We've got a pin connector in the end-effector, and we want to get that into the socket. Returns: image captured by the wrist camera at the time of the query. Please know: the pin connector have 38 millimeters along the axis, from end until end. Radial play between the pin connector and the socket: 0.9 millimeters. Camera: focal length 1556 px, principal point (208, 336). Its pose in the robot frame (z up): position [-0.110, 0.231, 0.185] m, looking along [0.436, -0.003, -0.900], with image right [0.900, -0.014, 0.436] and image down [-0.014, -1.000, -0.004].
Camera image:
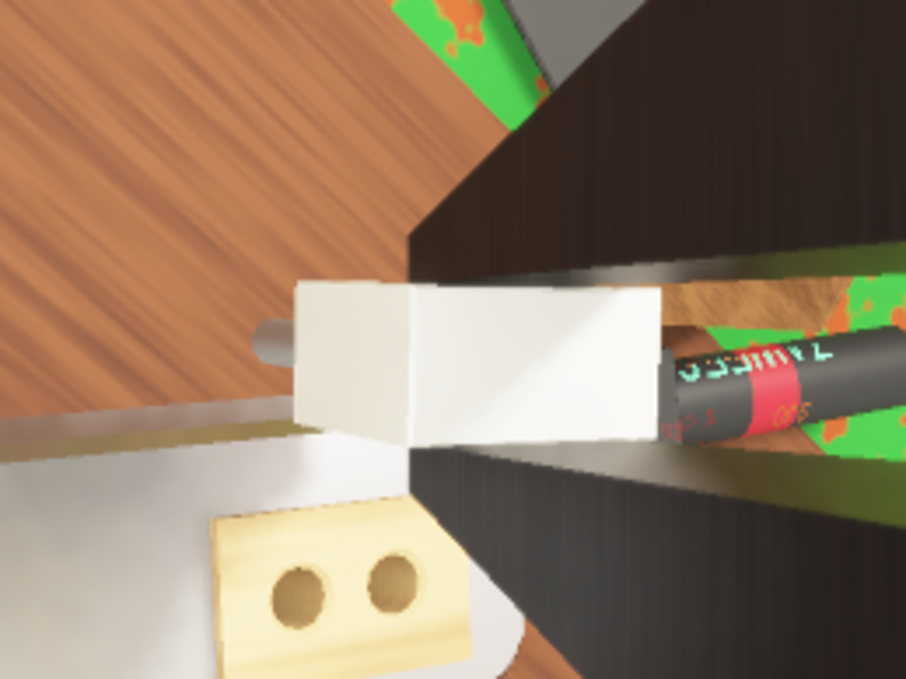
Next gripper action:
Tilt the pin connector's rear end 3.3° toward the top of the picture, pivoting on its tip. Roll it 3.1° anticlockwise, as seen from its rear end. Shift the pin connector 26.1 mm toward the bottom of the picture and 8.8 mm away from the viewer. Then slide it straight in.
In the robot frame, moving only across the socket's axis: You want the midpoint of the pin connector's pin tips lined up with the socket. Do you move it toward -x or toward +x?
+x
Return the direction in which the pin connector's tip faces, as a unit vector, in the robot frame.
[0.03, 0.05, -1.00]
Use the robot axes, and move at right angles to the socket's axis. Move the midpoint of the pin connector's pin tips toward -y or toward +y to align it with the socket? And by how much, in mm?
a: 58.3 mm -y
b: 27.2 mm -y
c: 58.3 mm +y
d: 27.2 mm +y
b
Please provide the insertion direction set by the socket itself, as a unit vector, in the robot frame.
[0.00, 0.00, -1.00]
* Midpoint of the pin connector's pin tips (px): (323, 341)
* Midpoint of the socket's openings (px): (349, 592)
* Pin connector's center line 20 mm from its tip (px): (423, 352)
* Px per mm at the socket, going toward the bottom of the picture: 9.3
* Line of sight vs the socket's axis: 32.3°
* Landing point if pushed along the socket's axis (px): (312, 341)
